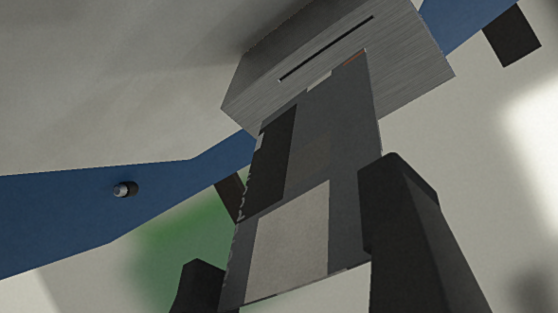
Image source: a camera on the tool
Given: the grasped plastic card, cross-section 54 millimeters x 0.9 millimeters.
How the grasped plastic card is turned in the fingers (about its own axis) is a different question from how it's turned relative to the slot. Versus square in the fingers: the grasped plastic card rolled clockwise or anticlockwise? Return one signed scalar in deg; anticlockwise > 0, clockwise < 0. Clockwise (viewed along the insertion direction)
-1

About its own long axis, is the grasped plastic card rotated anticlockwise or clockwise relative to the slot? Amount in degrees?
Anticlockwise, 2°

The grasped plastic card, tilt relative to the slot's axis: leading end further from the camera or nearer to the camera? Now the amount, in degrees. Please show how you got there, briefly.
If it were straight, the grasped plastic card would be seen about 33° from end-on
It's seen about 31° from end-on
Its rear end leans 33 - 31 = 2° nearer to the camera, so its leading end points further from the camera
Answer: Further, 2°

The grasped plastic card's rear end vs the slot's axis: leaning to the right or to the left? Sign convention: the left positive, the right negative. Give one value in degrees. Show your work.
Leading end at [309, 86]
50 mm back along its center line: [300, 176]
If it were straight, that would be at [302, 180]
The difference has a component of 2.8 px to the left
At about 3.48 px/mm, that's 2.8 / 3.48 = 0.8 mm
Its rear end leans asin(0.8 / 50) = 1° that way, so its leading end points to the right
Answer: 1

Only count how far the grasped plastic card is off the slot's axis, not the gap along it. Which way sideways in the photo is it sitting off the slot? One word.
left

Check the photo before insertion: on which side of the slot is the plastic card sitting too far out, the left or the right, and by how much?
The left, 4.9 mm

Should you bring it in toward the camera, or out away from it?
In toward the camera

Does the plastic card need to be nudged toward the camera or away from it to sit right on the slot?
Toward it

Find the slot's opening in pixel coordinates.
[323, 50]

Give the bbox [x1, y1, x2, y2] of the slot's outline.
[280, 17, 371, 80]

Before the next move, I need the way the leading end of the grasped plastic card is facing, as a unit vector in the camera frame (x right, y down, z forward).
[0.02, -0.66, 0.75]

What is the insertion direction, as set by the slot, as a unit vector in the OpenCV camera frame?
[0.01, -0.69, 0.73]

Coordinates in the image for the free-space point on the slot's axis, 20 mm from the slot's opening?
[323, 71]

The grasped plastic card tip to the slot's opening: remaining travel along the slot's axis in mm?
27.4 mm

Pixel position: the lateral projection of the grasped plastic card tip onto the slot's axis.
[322, 81]

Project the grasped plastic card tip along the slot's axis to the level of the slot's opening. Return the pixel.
[312, 55]
